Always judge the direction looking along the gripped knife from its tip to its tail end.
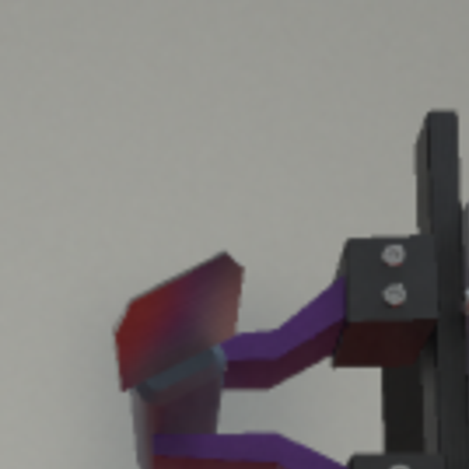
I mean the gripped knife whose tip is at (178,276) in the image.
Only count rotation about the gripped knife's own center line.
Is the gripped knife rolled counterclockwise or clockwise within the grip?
Counterclockwise

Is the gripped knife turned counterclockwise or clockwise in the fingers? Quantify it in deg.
Counterclockwise, 27°
